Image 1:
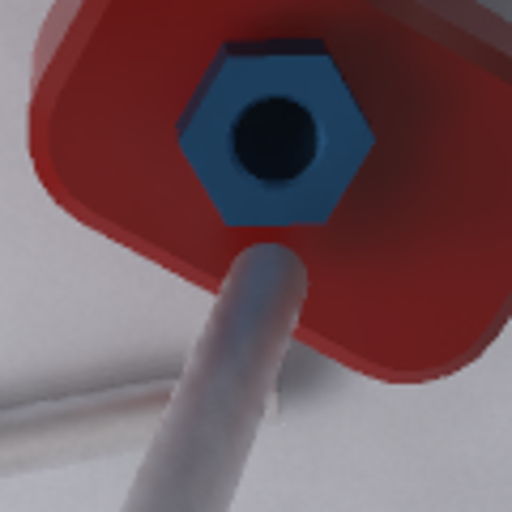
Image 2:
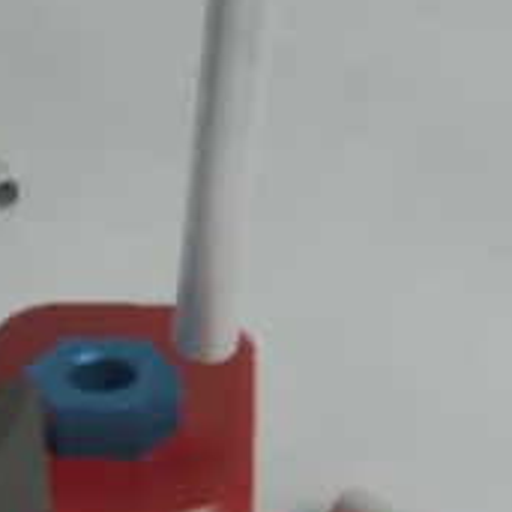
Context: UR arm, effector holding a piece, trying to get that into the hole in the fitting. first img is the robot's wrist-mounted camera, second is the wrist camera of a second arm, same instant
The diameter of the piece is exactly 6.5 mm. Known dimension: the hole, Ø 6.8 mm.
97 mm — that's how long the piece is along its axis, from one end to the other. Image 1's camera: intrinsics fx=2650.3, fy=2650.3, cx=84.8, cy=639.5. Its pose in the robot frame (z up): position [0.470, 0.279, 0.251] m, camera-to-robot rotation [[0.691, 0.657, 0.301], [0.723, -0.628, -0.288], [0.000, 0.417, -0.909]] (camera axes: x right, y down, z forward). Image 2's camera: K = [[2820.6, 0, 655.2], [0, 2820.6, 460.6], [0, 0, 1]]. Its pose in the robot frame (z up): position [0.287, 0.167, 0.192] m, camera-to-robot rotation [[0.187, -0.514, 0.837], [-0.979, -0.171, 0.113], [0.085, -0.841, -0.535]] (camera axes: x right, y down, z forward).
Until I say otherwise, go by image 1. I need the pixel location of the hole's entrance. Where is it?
(276, 141)

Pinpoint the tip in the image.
(268, 282)

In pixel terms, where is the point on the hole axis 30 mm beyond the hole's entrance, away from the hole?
(305, 249)

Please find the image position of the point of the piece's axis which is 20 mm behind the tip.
(236, 360)

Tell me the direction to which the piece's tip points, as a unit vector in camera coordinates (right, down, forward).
[0.18, -0.41, 0.89]

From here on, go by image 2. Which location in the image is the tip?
(204, 341)

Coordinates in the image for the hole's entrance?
(101, 372)

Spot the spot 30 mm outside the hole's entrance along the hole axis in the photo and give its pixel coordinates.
(95, 99)

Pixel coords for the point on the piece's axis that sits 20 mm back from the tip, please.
(221, 183)

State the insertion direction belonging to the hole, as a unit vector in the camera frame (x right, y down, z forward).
[-0.08, 0.84, 0.54]

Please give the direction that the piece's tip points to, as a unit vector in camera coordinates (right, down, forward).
[-0.19, 0.74, 0.65]

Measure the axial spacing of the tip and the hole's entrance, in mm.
0.7 mm

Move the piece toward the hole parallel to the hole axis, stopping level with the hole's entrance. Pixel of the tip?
(204, 347)

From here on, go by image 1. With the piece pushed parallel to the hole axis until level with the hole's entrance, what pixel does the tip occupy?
(267, 279)

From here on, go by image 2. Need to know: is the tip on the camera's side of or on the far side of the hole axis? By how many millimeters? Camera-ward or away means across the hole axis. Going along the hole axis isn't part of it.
Far side, 4.7 mm

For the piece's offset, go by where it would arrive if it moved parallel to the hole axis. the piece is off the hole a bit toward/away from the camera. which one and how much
away, 4.7 mm

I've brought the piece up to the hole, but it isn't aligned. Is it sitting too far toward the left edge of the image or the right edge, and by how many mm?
The right edge, 10.3 mm

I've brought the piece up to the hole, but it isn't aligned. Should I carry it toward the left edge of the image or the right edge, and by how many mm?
The left edge, 10.3 mm

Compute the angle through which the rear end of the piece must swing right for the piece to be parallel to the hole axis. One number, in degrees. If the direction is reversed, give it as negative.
-5

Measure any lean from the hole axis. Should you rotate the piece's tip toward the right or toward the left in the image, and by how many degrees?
Toward the right, 5°

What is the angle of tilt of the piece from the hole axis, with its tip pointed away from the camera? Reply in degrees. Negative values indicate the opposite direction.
9

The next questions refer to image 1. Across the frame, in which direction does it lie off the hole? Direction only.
left

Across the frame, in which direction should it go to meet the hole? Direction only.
right

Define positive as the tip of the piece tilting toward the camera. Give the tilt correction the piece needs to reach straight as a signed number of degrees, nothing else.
3
